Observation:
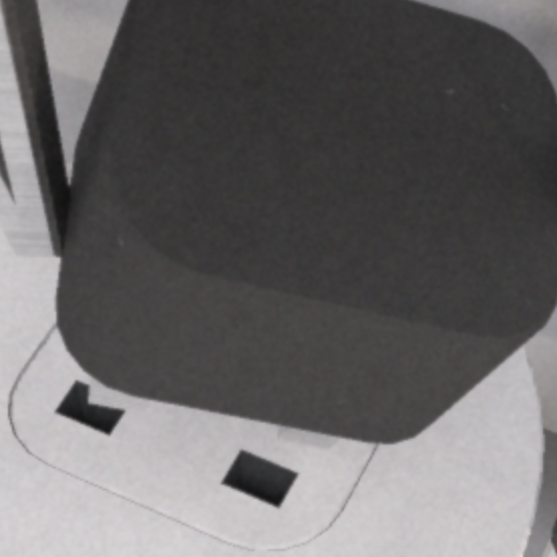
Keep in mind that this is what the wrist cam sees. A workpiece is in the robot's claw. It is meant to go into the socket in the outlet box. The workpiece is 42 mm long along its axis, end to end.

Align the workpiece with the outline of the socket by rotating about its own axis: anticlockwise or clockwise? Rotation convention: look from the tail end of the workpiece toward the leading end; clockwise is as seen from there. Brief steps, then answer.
Across its leading end, its midline runs from [98, 311] to [332, 361]
Matched to the socket, that would run from [114, 268] to [319, 404]
So it's rolled about 24° anticlockwise
Answer: Clockwise
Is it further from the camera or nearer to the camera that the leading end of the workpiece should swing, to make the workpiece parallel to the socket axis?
Nearer
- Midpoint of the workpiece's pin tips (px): [218, 337]
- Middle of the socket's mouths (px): [212, 381]
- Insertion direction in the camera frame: [0.00, 0.48, 0.88]
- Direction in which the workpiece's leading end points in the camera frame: [-0.33, 0.29, 0.90]
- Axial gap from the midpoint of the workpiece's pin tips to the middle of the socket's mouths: 6.4 mm
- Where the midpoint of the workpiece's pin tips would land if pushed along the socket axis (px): [220, 369]
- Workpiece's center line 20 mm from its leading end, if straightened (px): [211, 220]
